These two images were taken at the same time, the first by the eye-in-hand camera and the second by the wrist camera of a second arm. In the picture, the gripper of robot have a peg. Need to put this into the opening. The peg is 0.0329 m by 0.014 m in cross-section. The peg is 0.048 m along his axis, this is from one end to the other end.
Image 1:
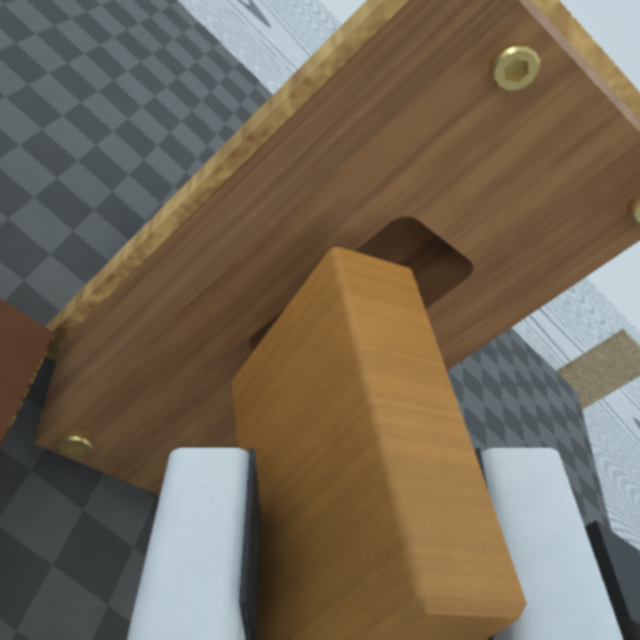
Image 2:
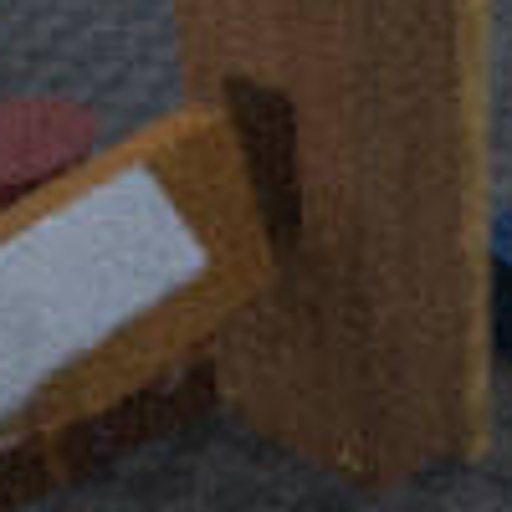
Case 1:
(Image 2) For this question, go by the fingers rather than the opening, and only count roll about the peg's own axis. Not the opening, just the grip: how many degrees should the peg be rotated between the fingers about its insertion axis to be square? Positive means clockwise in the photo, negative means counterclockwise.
-29°

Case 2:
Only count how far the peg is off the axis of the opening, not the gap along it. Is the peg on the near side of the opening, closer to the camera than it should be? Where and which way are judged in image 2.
No

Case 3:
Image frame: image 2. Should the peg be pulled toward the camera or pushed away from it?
pulled

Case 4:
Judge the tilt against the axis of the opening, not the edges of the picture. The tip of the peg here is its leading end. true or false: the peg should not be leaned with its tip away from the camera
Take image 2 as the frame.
true

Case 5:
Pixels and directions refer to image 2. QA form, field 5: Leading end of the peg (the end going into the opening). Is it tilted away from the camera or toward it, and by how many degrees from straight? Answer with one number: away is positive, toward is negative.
6°

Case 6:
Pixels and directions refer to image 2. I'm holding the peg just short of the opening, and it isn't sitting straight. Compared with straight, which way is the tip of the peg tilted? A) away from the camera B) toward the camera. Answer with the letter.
A

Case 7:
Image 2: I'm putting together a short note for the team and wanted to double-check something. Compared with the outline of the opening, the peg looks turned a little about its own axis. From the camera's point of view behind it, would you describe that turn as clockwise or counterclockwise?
Counterclockwise

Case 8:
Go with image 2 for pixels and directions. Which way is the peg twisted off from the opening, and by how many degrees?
Counterclockwise, 14°

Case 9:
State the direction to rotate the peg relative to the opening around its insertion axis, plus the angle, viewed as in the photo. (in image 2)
clockwise, 14°

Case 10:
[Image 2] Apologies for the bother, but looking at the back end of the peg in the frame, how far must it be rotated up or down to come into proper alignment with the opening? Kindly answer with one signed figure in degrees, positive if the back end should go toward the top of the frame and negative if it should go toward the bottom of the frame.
+4°
